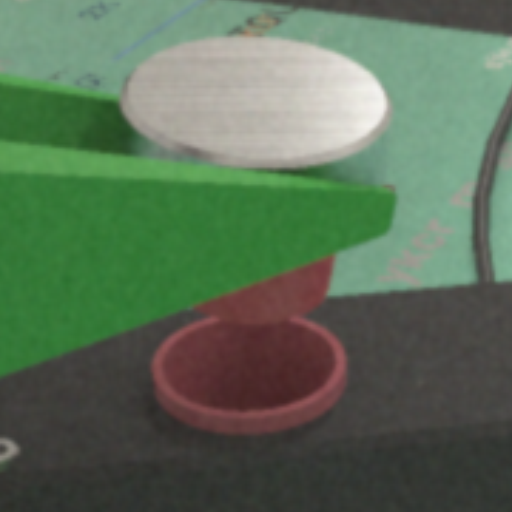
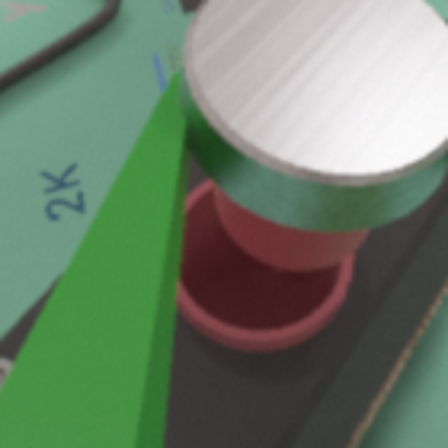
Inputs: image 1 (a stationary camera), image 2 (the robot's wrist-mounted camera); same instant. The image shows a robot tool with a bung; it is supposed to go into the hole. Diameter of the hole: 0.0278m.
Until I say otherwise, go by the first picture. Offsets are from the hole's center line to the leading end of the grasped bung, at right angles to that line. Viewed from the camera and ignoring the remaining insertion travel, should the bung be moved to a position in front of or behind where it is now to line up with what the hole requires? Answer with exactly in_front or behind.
behind
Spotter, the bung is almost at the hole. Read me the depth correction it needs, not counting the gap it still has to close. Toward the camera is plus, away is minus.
-5.3 mm
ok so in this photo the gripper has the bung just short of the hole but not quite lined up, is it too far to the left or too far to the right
too far to the right
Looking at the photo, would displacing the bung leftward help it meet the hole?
Yes
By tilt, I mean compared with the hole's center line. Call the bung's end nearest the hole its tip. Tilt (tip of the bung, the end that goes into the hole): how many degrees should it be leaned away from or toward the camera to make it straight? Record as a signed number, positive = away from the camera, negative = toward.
-3.7°
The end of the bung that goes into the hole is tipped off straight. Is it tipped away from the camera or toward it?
away
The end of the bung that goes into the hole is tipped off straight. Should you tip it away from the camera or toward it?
toward
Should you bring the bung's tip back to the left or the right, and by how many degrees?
The right, 3.9°
